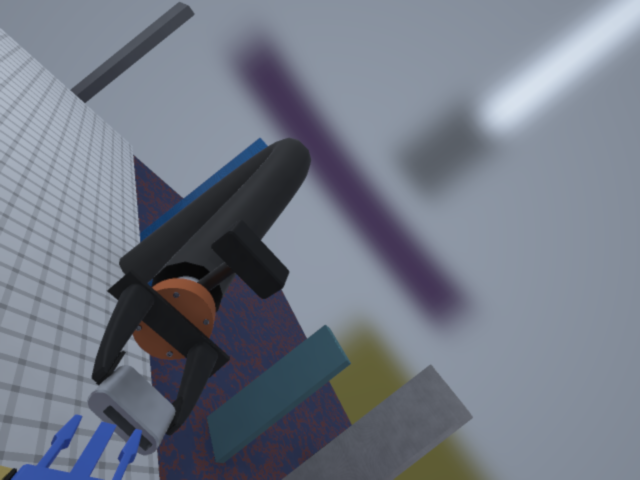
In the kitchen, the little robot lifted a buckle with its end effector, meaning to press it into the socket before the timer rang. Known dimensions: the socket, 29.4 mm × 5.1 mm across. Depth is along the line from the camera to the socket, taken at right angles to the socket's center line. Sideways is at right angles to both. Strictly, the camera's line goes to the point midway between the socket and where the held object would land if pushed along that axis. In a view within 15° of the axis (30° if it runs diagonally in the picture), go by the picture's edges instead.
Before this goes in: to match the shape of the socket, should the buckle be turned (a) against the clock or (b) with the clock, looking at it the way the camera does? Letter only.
b
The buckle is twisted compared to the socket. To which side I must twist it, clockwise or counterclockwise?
Clockwise
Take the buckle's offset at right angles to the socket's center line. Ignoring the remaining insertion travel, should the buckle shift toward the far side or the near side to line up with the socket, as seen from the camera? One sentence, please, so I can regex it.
It should shift toward the far side.
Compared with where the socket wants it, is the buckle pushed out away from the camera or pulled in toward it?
Pulled in
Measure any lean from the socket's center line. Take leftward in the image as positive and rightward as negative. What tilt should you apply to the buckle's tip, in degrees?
-6.8°
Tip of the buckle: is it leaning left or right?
Left.
